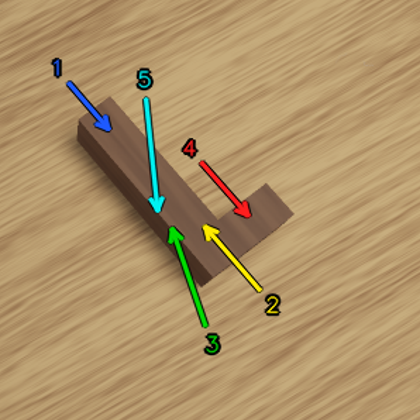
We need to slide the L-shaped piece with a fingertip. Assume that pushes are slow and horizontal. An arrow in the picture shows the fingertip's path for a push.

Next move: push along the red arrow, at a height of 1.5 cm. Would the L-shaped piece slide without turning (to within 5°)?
No.
